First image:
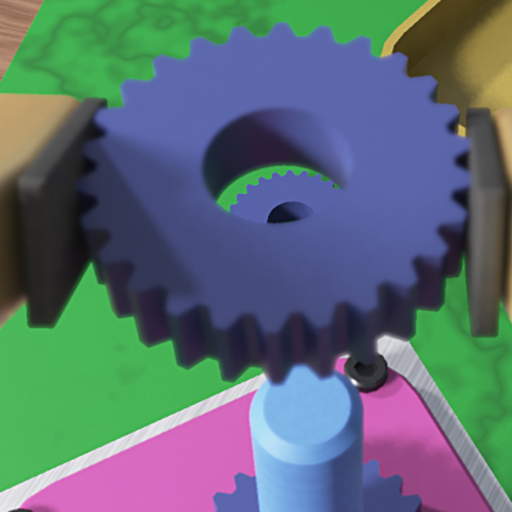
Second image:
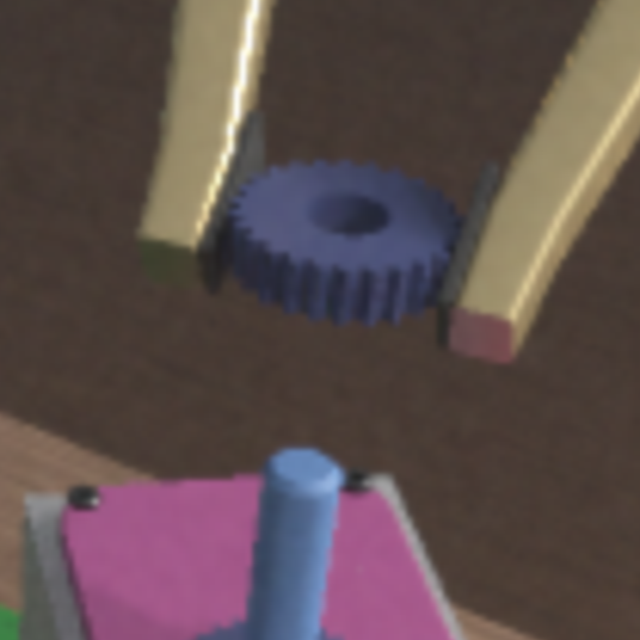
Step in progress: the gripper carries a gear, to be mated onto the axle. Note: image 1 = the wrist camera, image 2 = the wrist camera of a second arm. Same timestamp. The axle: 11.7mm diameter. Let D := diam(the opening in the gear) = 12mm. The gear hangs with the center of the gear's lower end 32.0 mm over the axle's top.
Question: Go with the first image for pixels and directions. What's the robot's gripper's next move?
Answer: Move the gear 1.4 mm right. Then push it straight on.
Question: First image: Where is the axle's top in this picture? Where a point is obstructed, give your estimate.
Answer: (306, 406)
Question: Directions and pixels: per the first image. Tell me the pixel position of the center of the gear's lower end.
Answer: (281, 220)
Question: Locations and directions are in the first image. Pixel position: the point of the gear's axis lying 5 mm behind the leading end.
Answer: (278, 184)
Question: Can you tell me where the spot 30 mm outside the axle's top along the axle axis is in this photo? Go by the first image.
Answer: (298, 233)
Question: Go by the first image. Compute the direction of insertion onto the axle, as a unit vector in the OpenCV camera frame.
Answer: [-0.06, 0.64, 0.77]
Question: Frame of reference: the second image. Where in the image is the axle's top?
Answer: (302, 465)
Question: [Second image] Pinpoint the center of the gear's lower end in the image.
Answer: (339, 266)
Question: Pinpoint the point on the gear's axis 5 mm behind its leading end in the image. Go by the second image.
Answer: (344, 232)
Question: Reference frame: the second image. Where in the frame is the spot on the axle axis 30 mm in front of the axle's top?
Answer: (327, 279)
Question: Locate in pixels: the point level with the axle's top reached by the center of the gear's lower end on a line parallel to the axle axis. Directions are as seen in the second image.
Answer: (312, 466)
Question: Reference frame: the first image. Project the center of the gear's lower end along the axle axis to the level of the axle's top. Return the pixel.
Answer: (293, 408)
